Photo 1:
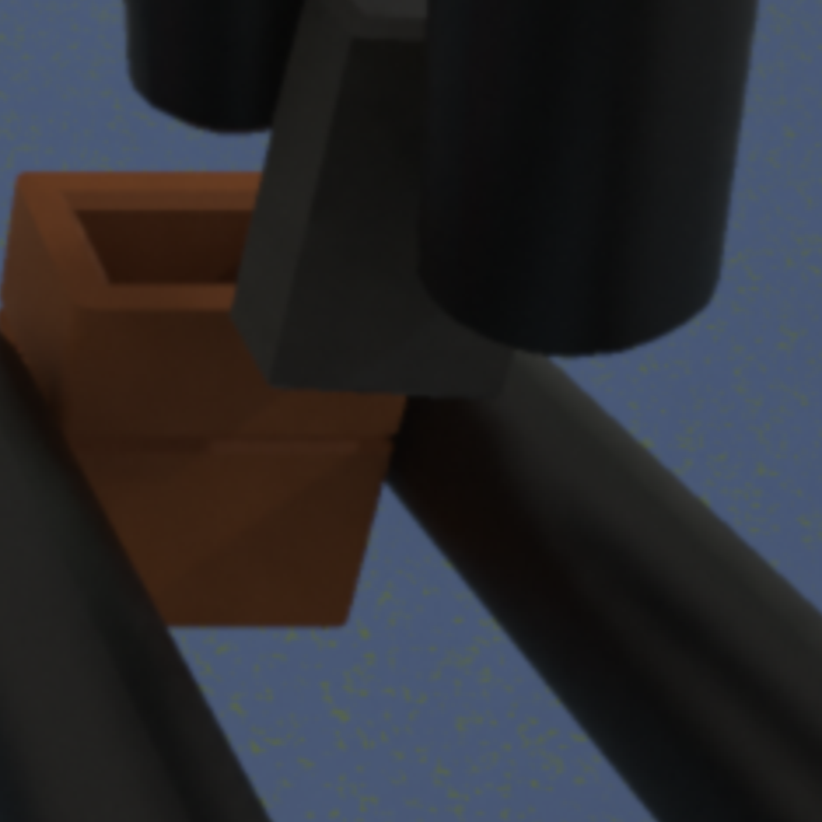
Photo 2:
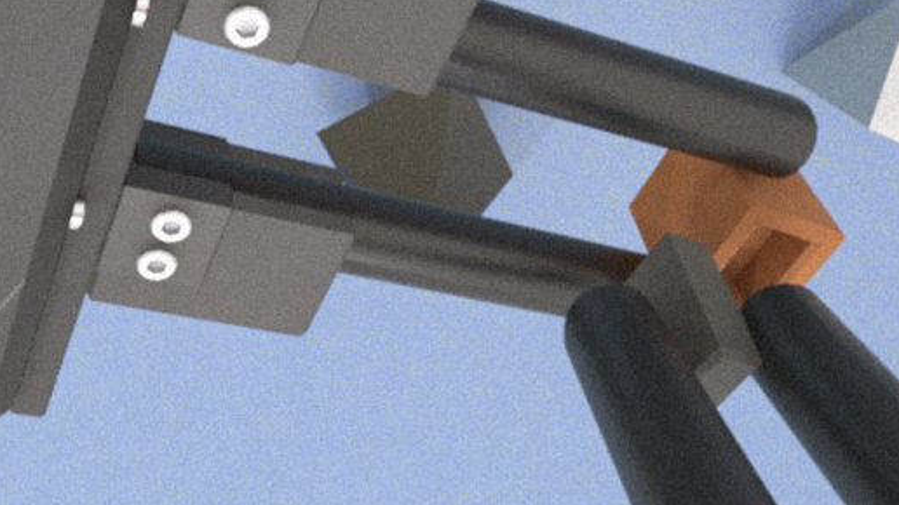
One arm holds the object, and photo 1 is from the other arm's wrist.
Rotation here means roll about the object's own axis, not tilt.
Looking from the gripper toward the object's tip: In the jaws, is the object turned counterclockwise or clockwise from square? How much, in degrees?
clockwise, 24°
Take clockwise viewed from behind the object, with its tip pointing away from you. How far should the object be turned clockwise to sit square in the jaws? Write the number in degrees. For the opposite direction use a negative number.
-24
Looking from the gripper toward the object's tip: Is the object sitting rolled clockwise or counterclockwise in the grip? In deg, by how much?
clockwise, 24°
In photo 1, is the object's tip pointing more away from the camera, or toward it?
away
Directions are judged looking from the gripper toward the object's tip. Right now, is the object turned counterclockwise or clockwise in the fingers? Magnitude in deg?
clockwise, 24°
